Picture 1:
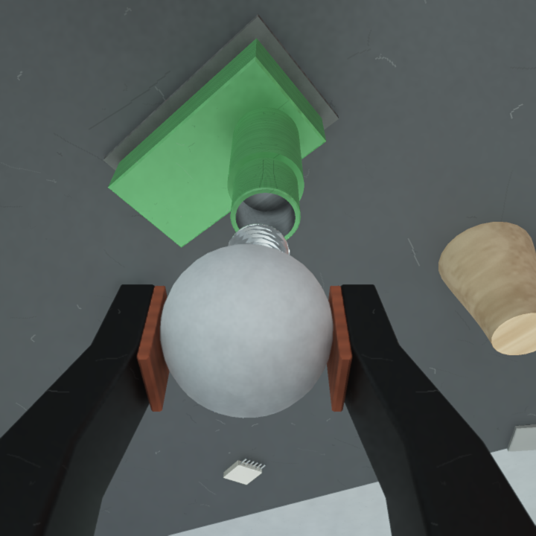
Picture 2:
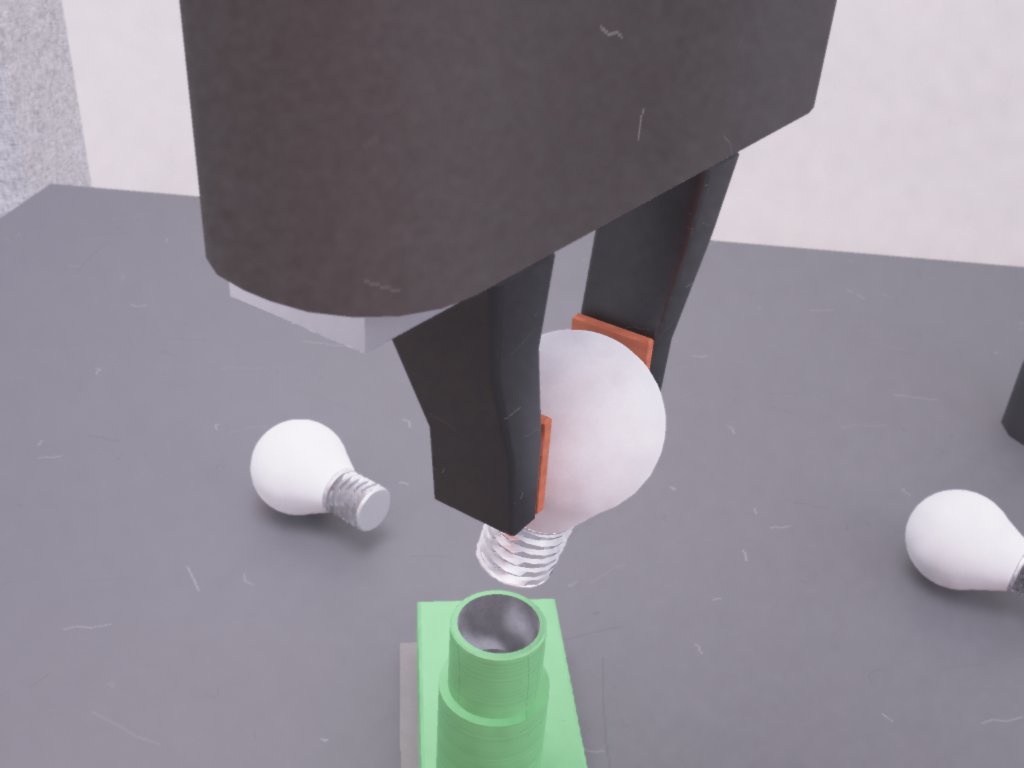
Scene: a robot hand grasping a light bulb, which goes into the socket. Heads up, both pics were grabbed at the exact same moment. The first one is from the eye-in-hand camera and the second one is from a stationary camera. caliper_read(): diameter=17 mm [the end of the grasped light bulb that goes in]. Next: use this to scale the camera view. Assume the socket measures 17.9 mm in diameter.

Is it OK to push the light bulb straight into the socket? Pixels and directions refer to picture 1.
No. Tilt the light bulb's tail end 3° to the right and 14° further from the camera, pivoting on its leading end. Shift the light bulb 1.8 mm to the right and 1.5 mm further from the camera. Then push it straight in.
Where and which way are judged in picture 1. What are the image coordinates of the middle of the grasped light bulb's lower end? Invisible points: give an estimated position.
(258, 251)
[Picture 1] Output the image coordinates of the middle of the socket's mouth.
(265, 218)
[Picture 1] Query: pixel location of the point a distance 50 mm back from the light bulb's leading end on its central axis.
(241, 367)
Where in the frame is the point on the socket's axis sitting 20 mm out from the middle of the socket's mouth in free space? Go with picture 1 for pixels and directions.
(265, 261)
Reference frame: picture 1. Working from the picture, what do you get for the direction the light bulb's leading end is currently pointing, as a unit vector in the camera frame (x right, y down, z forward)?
[0.04, -0.45, 0.89]
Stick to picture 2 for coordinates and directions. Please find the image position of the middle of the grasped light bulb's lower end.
(514, 559)
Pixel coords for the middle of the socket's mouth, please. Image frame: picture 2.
(498, 622)
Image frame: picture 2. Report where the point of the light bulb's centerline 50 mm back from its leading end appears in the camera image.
(592, 371)
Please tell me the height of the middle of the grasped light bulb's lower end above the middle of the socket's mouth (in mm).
17.5 mm
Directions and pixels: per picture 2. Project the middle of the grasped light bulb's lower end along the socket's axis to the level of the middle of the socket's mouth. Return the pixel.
(509, 621)
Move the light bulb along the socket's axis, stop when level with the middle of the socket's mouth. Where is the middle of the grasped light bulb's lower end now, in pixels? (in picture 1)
(259, 214)
